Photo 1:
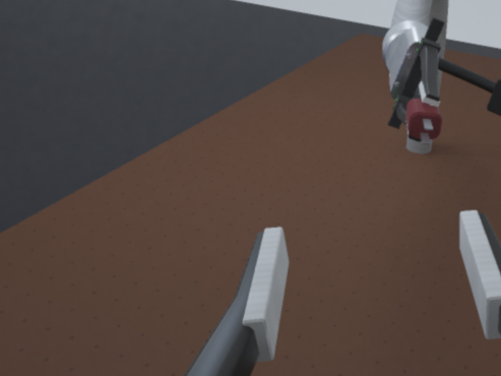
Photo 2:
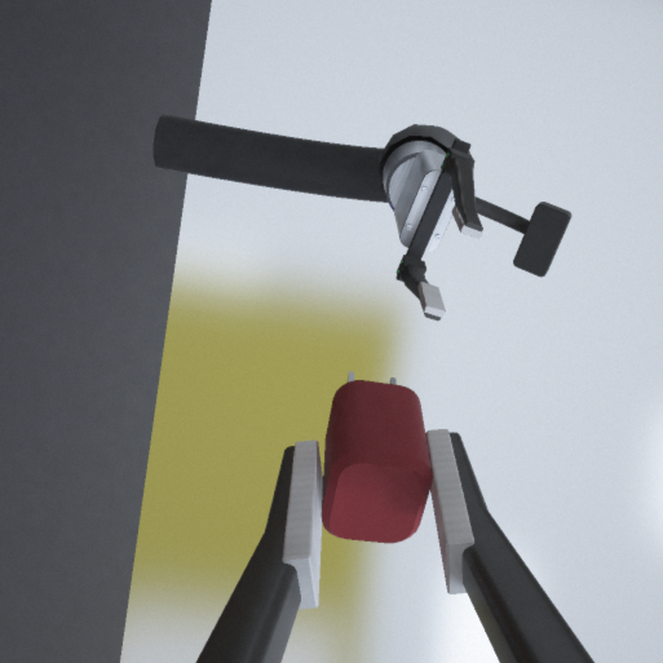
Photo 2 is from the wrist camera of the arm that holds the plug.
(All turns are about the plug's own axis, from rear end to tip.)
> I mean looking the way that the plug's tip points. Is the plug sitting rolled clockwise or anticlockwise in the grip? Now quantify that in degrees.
Clockwise, 15 degrees

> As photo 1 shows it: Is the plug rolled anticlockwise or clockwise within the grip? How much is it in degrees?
Anticlockwise, 15 degrees

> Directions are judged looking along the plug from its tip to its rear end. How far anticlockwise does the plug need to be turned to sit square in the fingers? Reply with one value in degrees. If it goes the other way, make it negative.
-15
